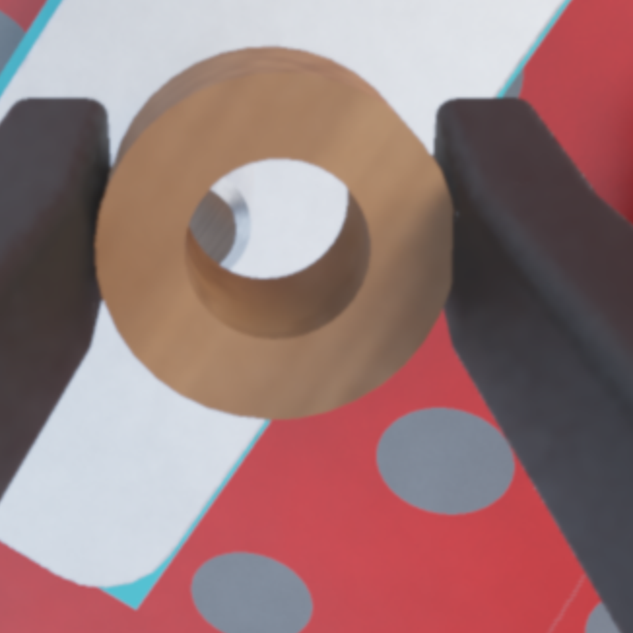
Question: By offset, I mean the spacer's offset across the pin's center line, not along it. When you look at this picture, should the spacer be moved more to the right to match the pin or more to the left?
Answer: left
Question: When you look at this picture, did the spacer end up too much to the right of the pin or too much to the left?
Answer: right
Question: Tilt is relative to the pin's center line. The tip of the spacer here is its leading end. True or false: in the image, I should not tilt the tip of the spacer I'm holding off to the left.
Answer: True
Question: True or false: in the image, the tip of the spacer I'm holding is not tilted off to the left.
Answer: False
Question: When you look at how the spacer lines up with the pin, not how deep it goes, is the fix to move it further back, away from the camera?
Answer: Yes
